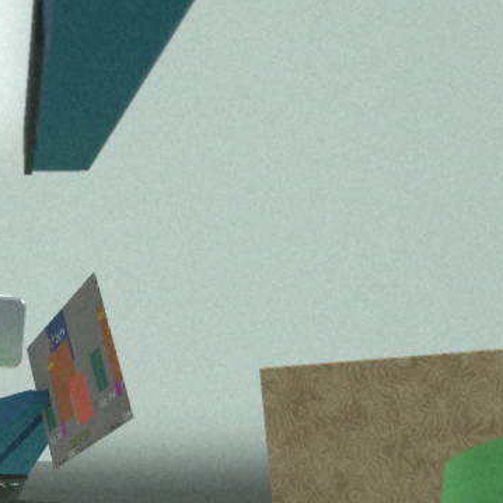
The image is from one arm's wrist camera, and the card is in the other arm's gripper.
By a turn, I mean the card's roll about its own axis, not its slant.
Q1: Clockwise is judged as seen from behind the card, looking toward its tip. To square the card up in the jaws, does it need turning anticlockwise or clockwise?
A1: anticlockwise
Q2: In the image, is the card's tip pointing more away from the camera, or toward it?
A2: toward
